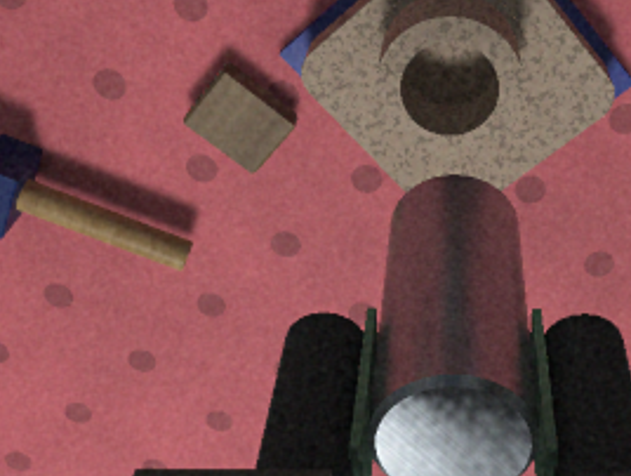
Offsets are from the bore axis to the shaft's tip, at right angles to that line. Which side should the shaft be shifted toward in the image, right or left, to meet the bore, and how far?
Left, 0.9 mm
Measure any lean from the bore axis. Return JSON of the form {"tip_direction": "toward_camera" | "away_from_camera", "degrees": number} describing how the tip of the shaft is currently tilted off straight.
{"tip_direction": "toward_camera", "degrees": 3}
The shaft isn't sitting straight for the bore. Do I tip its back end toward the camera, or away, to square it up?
Toward
